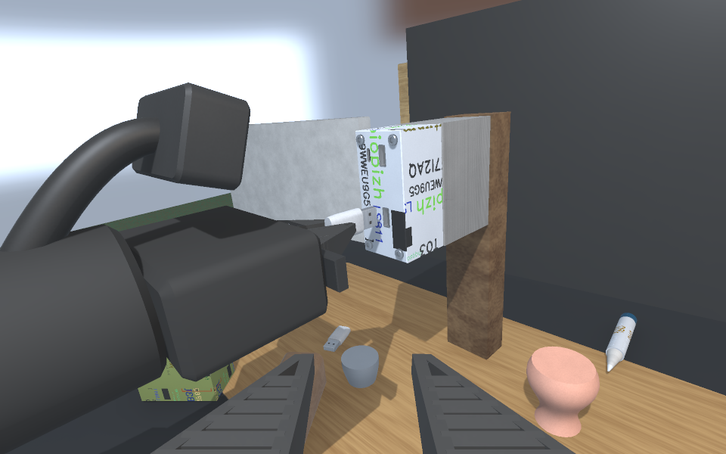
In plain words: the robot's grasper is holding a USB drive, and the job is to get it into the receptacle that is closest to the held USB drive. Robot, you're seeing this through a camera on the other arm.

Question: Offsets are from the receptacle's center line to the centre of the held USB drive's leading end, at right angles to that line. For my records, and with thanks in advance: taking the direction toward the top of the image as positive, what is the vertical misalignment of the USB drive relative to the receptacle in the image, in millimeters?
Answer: +4 mm
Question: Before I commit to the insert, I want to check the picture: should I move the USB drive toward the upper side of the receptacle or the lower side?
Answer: Move it toward the lower side in the picture.
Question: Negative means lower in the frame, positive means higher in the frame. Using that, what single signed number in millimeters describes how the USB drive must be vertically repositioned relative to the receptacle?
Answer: -4 mm
